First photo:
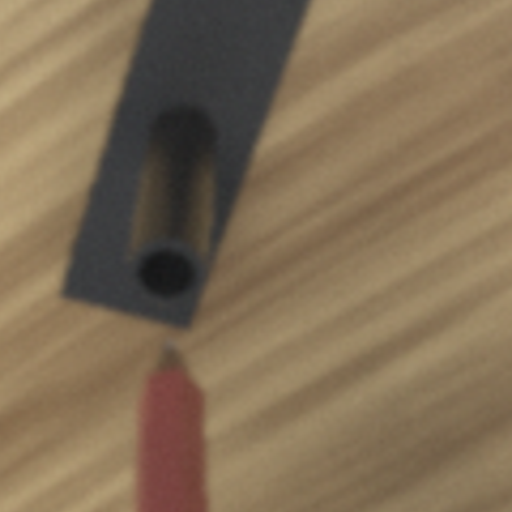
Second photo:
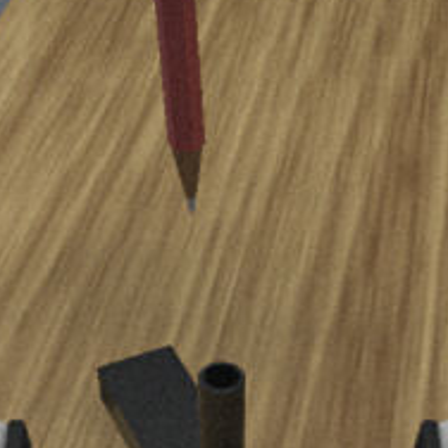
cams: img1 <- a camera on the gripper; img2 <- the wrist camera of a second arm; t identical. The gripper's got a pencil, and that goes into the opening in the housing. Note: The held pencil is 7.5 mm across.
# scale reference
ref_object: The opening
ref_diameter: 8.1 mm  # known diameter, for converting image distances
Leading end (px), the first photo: [170, 341]
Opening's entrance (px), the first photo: [166, 273]
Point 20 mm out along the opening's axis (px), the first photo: [158, 348]
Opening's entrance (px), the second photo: [221, 376]
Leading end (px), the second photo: [192, 213]
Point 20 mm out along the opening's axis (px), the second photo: [220, 308]
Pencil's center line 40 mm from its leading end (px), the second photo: [175, 13]
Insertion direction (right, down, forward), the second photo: [0.01, 0.66, 0.75]
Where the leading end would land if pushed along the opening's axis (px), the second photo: [197, 346]
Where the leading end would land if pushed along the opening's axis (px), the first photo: [185, 202]
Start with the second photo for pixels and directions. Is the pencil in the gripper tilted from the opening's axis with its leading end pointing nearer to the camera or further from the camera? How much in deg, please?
Nearer, 8°
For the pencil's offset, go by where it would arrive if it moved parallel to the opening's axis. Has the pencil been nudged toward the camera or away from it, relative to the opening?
Away from it
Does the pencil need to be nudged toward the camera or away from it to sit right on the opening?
Toward it
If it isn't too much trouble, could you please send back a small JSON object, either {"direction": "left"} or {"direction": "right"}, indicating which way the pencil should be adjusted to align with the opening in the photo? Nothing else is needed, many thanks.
{"direction": "right"}
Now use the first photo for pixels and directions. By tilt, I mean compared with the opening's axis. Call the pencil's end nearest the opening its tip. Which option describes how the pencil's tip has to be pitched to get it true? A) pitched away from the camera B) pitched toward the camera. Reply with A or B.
B
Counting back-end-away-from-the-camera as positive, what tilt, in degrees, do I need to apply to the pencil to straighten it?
8 degrees
